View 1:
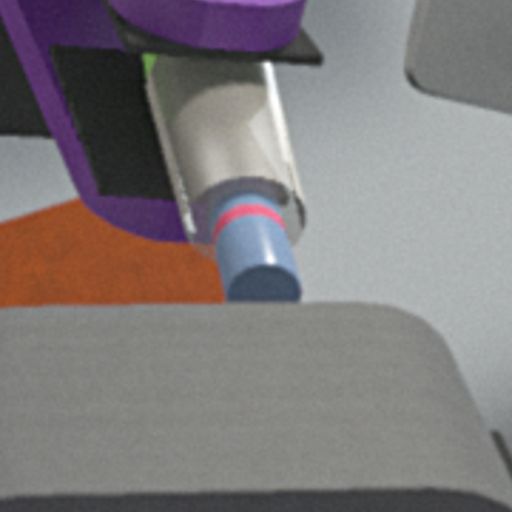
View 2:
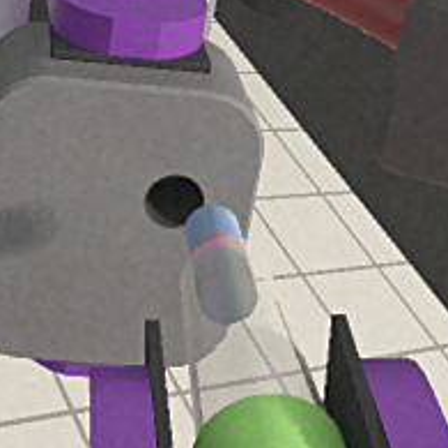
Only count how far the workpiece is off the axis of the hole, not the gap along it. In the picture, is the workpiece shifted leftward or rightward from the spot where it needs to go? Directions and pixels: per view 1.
It's shifted rightward.
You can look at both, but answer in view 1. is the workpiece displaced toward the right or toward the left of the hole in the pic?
toward the right
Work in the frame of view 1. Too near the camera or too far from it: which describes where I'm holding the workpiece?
Too near the camera.
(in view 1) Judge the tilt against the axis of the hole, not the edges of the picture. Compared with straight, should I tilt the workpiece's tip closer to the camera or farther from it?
Farther from the camera.
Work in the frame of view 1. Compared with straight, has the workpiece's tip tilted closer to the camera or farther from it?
Closer to the camera.
